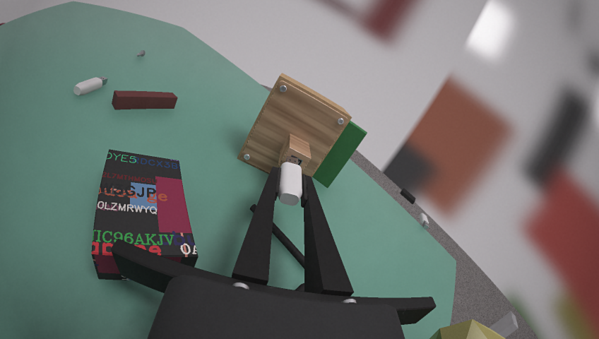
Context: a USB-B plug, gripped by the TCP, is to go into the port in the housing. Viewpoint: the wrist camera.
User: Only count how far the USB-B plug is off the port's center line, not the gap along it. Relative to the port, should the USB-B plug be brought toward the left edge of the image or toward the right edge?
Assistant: It should be brought toward the right edge.

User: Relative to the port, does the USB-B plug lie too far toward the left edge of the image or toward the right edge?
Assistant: It lies too far toward the left edge.

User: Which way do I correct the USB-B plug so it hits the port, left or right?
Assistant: right

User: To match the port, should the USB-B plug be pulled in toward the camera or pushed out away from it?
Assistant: Pushed out

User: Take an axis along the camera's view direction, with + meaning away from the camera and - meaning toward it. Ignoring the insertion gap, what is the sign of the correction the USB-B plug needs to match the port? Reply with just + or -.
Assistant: +

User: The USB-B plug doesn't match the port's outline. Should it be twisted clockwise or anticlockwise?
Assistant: clockwise

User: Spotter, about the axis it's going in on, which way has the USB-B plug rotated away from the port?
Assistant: Counterclockwise

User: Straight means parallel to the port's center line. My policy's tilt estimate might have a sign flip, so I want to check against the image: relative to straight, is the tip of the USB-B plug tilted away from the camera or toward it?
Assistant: The tip is tilted toward the camera.

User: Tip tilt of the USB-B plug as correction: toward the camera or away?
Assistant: As correction, the tip should be tilted 2° away from the camera.
